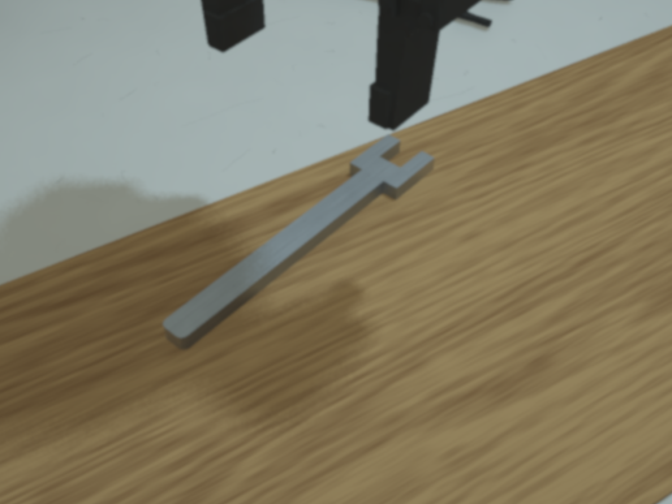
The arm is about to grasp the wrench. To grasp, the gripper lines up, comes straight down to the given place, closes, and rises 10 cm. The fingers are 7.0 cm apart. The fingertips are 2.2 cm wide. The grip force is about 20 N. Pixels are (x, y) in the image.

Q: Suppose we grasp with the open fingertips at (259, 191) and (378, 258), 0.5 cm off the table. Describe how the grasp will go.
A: It's held firmly, and lifts cleanly.
